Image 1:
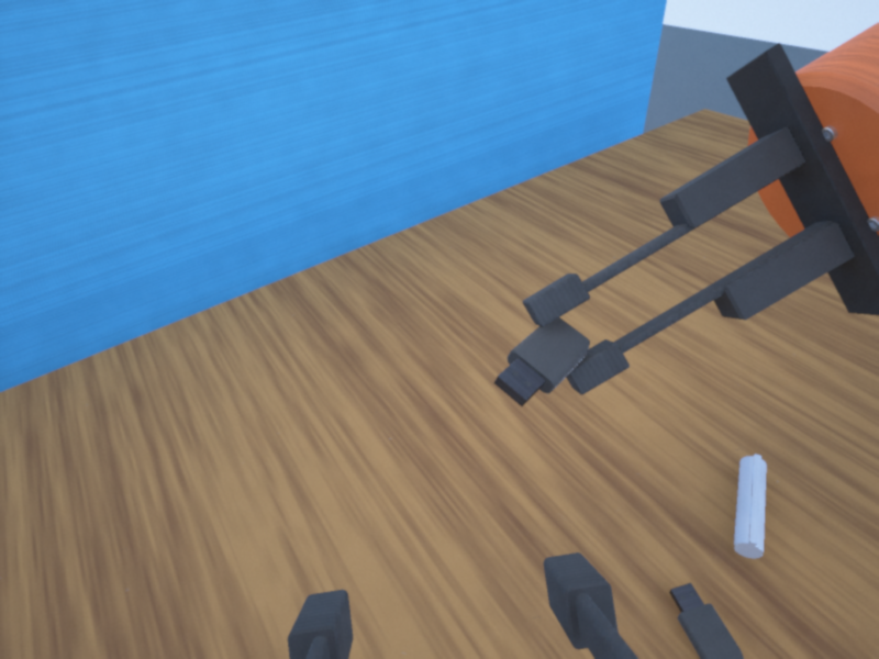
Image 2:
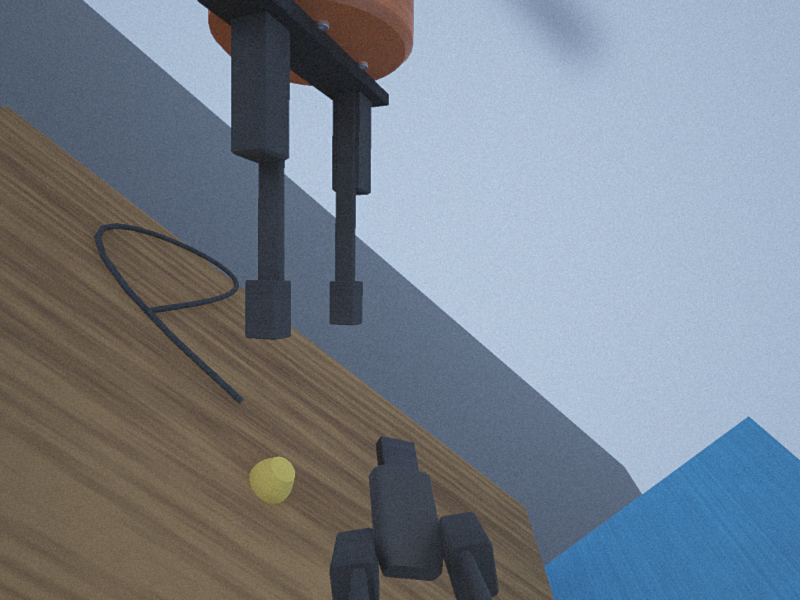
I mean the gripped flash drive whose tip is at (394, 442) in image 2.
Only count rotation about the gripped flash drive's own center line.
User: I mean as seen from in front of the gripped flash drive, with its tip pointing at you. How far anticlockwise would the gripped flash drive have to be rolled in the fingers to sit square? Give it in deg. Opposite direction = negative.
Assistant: -29
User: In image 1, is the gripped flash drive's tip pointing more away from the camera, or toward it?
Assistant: Toward
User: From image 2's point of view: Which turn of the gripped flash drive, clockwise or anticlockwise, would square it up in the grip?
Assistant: Anticlockwise
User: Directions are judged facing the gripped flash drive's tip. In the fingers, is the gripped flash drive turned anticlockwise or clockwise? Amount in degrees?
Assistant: 29° anticlockwise
